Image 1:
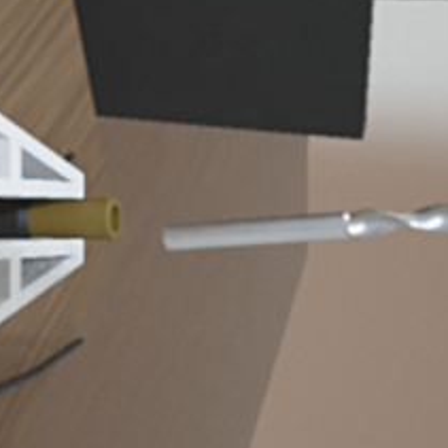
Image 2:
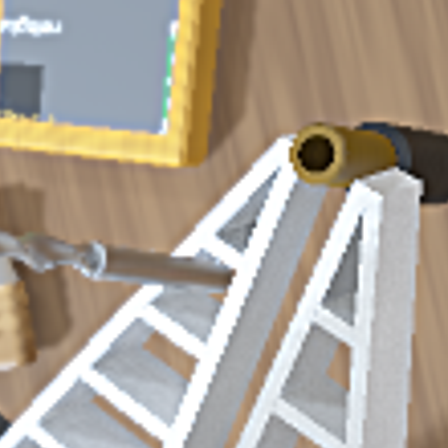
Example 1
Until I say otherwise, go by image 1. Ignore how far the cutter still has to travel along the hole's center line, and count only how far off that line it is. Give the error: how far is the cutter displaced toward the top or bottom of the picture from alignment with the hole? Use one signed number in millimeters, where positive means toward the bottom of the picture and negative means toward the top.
+3.3 mm
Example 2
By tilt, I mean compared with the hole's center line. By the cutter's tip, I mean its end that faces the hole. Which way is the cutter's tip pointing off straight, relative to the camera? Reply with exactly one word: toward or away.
toward
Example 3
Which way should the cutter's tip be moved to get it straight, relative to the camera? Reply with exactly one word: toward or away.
away
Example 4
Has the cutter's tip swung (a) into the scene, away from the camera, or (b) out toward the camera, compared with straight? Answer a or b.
b
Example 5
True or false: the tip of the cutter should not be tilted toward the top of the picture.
False
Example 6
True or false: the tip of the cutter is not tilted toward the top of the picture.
True
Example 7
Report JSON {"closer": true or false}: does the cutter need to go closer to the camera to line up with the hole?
{"closer": false}
